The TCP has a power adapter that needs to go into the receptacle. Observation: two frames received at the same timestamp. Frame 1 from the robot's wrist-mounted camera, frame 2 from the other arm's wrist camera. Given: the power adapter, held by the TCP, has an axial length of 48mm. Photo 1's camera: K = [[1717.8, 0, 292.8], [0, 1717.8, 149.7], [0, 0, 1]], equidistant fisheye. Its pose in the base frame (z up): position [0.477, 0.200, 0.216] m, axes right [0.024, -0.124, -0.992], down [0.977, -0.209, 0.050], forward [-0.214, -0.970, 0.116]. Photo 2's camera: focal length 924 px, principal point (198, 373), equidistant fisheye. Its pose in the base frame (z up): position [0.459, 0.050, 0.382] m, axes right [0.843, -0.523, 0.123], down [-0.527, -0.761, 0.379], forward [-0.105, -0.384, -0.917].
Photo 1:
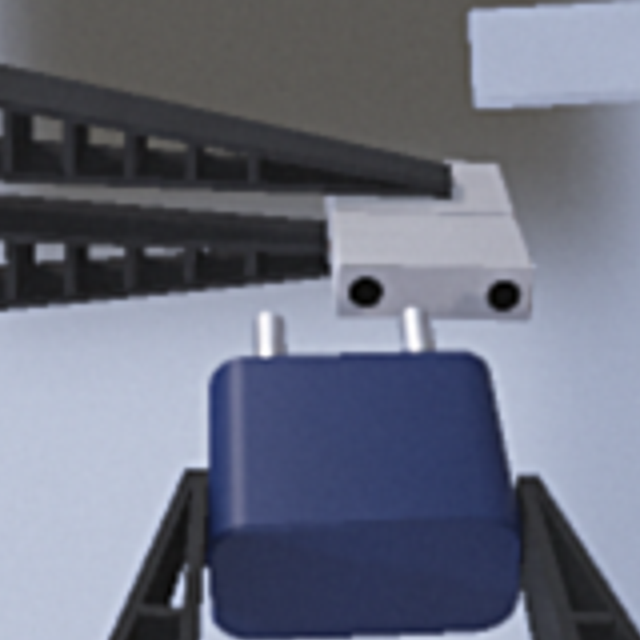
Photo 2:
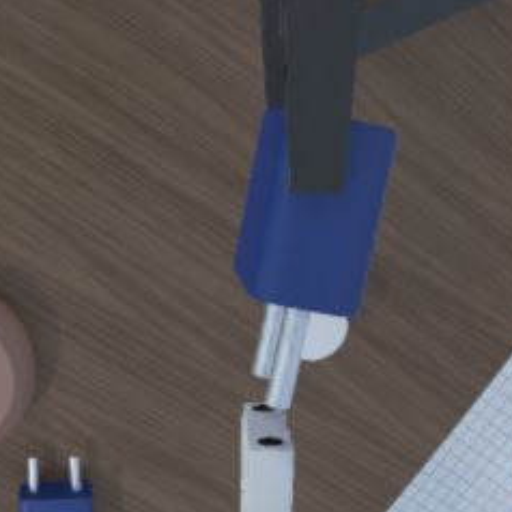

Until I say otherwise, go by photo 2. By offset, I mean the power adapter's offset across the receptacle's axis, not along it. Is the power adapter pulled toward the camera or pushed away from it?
pulled
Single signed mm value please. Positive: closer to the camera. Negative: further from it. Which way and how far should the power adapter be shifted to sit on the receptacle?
-13.2
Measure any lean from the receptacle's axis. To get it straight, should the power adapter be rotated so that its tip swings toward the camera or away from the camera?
Away from the camera
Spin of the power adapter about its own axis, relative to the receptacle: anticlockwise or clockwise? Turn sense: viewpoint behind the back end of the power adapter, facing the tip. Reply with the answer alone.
Anticlockwise
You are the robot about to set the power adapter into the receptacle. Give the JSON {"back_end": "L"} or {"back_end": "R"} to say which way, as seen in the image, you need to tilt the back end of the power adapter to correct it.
{"back_end": "L"}
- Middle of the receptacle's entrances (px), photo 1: (435, 294)
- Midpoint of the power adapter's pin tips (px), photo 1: (342, 321)
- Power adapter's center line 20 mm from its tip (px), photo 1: (351, 419)
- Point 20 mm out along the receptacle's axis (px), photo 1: (448, 360)
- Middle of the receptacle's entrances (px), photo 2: (266, 424)
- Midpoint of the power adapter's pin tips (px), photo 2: (269, 390)
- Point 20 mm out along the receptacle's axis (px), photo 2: (269, 323)
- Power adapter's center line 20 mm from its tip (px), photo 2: (292, 279)
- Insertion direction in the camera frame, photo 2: [0.00, 0.96, 0.28]
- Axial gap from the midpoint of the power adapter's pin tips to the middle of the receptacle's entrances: 0.0110 m
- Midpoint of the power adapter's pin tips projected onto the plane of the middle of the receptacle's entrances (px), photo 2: (267, 448)
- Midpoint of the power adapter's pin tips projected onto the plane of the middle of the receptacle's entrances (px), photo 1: (339, 286)
